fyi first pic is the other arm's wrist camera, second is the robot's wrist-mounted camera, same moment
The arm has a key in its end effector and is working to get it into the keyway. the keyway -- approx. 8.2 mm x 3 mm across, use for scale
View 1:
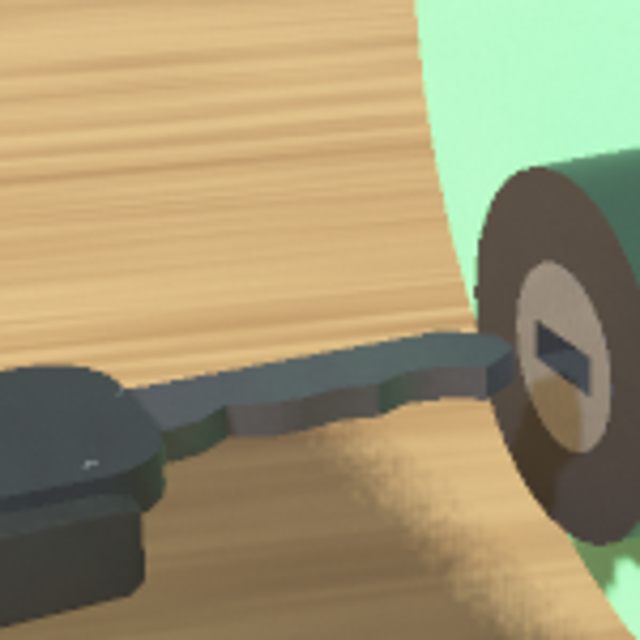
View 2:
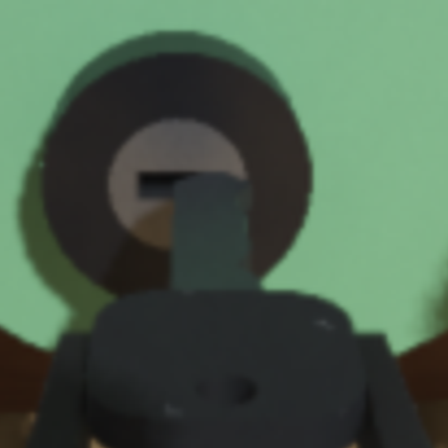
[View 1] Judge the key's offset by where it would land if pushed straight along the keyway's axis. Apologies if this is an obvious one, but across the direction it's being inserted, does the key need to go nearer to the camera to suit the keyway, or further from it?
further
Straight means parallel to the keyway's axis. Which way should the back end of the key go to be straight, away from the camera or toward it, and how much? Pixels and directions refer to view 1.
Toward the camera, 3 degrees.
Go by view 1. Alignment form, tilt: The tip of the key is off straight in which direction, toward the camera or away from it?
The tip is off straight by 3° toward the camera.
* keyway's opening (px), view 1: [563, 357]
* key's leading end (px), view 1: [506, 358]
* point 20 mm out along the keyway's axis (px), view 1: [304, 413]
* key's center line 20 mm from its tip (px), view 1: [231, 411]
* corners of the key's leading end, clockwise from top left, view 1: [499, 336], [513, 347], [513, 380], [499, 368]
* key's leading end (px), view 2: [214, 183]
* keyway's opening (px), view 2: [177, 185]
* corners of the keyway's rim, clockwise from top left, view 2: [135, 171], [219, 170], [218, 199], [136, 200]
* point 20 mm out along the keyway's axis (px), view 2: [187, 270]
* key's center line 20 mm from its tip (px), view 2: [219, 274]
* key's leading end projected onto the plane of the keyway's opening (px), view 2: [210, 161]
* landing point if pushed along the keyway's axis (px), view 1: [586, 341]
